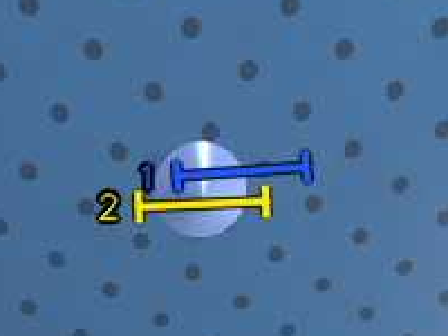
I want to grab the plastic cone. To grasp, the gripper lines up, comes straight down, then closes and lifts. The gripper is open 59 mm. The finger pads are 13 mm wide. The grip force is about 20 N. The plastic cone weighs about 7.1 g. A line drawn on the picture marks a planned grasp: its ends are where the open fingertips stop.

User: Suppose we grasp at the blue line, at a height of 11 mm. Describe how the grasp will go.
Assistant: A finger catches its edge, and pushes it aside.
